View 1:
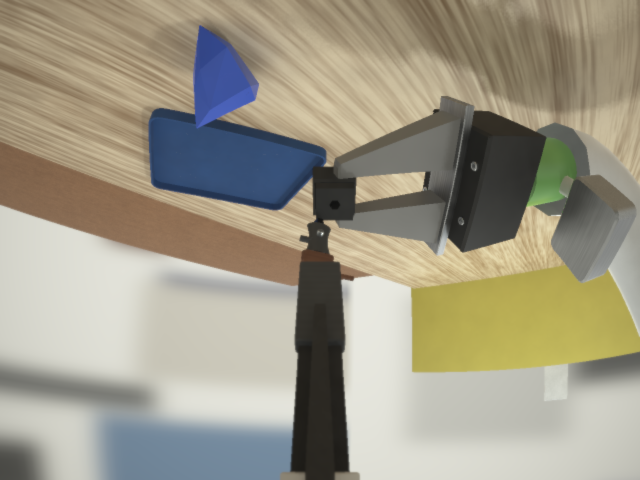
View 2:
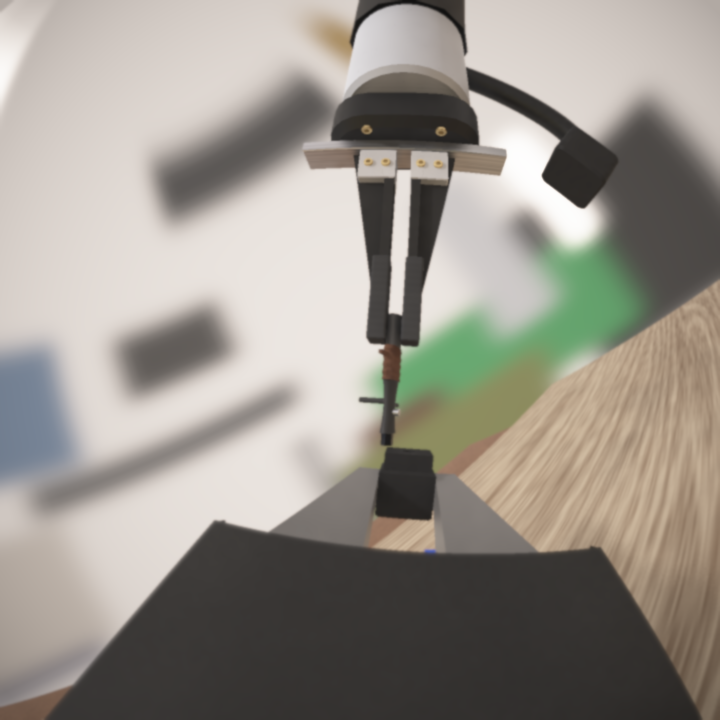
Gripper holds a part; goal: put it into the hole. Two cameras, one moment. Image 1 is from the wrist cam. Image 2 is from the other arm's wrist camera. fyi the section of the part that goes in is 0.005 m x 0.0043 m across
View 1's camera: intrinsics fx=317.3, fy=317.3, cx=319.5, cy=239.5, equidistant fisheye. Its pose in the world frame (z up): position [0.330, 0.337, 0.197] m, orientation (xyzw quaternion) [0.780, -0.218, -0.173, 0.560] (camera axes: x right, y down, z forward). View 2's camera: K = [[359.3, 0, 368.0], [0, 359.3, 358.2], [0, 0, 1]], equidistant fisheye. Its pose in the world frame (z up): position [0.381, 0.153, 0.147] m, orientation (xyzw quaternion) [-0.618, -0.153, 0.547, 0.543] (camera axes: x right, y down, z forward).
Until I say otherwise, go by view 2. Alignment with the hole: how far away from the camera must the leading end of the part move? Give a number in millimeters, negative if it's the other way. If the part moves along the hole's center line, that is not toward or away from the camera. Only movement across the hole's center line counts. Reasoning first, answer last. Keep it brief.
View 2: tip at (386, 445), hole at (408, 451)
View 1: tip at (319, 221), hole at (334, 205)
Let g be the gap along the axis, d the offset away from view 2's camera, and s the offset to the right in view 2
s ≈ -8.8 mm
In view 2 it looks 1.6 mm out along the axis: 0.99 g + 0.13 d = 1.6
In view 1 it looks -8.2 mm across the axis (right is positive): -1.0 d + 0.08 s = -8.2
Solving: g = 0.6 mm, d = 7.5 mm
Answer: -7.5

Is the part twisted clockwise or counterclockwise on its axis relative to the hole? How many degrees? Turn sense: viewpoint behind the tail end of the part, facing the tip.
clockwise, 16 degrees

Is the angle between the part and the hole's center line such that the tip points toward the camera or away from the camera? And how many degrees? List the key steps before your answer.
If it were straight, the part would be seen about 83° from end-on
It's seen about 84° from end-on
Its tail end leans 84 - 83 = 1° away from the camera, so its tip points toward the camera
Answer: toward, 1 degree

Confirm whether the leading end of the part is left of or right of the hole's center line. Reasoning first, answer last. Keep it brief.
Tip at (386, 445), hole at (408, 451)
Gap along the axis ≈ 0.7 mm
Pushed straight in, it lands at (386, 447)
Its miss has a component of 22.8 px left
Scale that way ≈ 2.58 px/mm
Offset = 22.8 / 2.58 = 8.8 mm
Answer: left

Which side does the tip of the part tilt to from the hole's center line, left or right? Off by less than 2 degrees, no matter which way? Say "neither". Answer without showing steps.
neither

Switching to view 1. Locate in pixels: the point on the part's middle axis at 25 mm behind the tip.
(317, 254)

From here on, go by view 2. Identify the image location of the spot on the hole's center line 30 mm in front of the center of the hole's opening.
(415, 372)

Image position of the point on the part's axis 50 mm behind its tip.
(394, 322)

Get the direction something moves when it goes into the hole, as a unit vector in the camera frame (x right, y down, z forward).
[-0.08, 0.99, -0.12]

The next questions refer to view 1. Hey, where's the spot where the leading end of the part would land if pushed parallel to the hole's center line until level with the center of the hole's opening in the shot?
(319, 221)

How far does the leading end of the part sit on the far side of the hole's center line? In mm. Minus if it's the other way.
8.6

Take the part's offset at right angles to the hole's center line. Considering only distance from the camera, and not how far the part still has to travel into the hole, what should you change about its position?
Move it closer to the camera
